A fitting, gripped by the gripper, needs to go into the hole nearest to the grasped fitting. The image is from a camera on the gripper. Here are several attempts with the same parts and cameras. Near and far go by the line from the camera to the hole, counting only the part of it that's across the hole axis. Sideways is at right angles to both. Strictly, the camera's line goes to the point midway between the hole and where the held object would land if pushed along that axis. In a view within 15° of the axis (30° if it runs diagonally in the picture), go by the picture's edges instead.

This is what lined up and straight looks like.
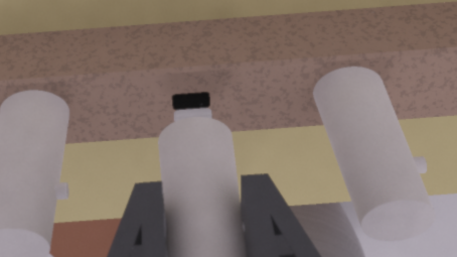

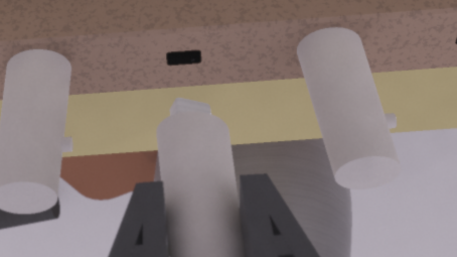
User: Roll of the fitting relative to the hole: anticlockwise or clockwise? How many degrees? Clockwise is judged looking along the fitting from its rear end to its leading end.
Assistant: clockwise, 24 deg
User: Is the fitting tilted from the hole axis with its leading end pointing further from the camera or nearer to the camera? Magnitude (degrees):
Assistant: further, 2 deg

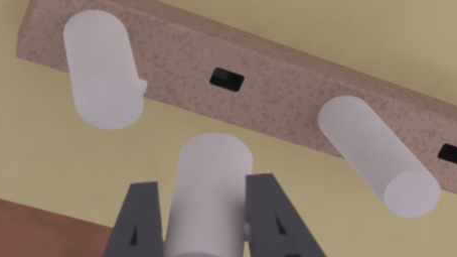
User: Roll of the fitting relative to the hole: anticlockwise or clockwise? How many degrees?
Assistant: anticlockwise, 26 deg

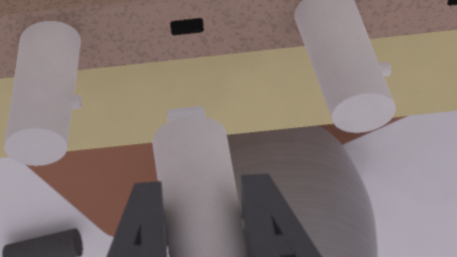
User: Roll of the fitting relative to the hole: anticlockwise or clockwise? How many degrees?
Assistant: clockwise, 2 deg
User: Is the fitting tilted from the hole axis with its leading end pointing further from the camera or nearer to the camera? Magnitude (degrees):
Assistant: 0 deg

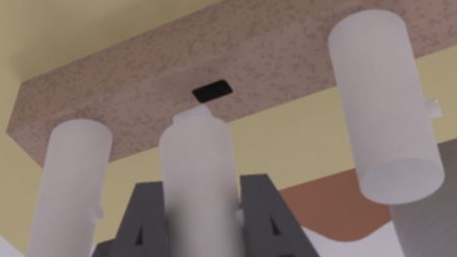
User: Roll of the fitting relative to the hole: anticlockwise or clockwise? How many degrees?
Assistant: clockwise, 4 deg
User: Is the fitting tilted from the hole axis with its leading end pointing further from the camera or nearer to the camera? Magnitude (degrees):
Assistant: further, 4 deg

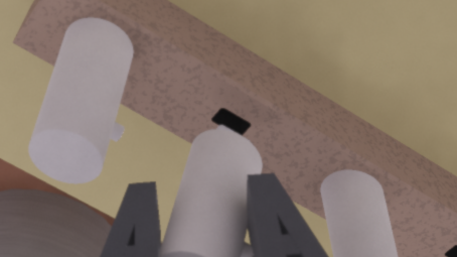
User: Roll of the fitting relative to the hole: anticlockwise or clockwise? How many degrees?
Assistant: anticlockwise, 8 deg
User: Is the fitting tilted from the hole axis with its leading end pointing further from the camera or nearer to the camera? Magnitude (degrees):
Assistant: further, 7 deg

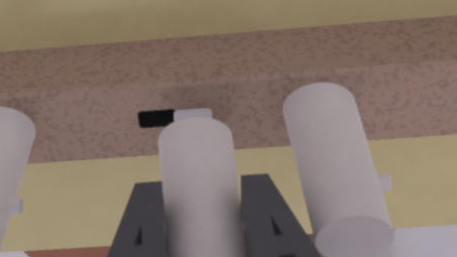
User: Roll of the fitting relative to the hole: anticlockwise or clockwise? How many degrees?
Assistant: clockwise, 2 deg
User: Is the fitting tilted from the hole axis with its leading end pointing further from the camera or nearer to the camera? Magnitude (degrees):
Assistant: nearer, 4 deg

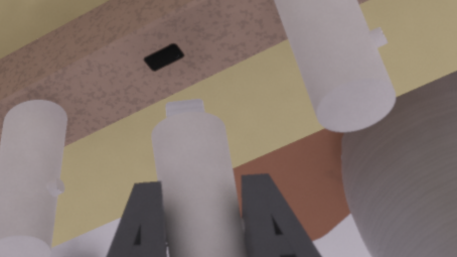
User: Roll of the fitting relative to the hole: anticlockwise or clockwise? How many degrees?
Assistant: clockwise, 28 deg
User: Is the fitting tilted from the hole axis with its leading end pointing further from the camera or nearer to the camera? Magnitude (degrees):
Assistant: nearer, 5 deg
